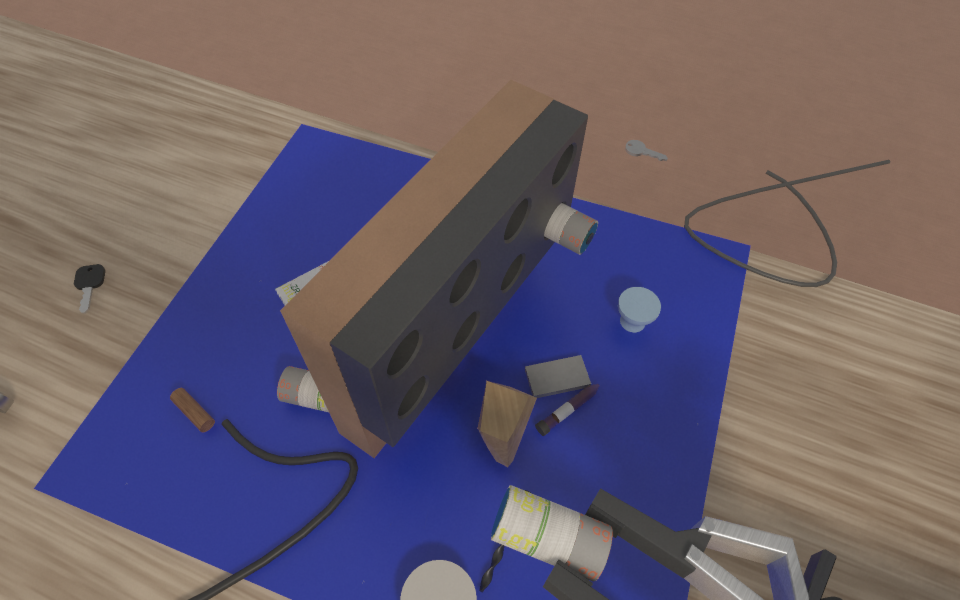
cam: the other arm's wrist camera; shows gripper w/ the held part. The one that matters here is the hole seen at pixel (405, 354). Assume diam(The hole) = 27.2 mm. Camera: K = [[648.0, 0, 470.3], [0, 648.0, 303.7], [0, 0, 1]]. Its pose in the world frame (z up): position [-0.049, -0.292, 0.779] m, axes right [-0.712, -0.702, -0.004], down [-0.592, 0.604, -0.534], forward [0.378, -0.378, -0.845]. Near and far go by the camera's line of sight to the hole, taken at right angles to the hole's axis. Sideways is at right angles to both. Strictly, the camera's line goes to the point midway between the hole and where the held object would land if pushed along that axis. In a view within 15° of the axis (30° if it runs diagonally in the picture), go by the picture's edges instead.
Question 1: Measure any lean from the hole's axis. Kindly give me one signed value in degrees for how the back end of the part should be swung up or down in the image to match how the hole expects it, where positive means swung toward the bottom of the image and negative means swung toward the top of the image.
+11.6°

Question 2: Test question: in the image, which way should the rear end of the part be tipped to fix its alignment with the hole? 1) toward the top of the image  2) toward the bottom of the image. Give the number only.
2

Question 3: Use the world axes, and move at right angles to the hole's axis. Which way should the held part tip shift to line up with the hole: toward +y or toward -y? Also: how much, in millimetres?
-y, 37 mm

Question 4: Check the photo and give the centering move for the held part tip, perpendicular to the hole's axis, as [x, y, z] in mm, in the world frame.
[6.4, -36.8, 7.6]

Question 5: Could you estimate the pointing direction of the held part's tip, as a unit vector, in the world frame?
[0.90, 0.41, 0.15]

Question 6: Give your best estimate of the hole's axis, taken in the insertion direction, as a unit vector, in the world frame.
[0.99, 0.17, 0.00]

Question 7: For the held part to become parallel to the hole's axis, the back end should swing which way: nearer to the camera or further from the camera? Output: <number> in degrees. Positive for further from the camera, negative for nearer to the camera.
-12.9

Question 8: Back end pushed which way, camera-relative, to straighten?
Toward the camera.

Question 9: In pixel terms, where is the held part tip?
(500, 511)

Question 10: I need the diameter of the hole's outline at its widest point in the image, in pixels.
53 px

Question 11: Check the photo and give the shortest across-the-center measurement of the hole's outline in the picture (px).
18 px

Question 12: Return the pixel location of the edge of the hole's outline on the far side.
(412, 360)

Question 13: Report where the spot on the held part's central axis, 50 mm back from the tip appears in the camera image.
(602, 553)

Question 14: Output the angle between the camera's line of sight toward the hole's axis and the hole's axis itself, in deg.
69.5°

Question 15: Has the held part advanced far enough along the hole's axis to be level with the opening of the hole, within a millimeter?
no

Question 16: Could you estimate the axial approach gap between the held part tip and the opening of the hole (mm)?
84 mm

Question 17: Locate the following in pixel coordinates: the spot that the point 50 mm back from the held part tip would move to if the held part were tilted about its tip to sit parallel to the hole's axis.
(595, 577)

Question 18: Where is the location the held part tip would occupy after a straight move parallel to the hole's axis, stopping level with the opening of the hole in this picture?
(361, 415)
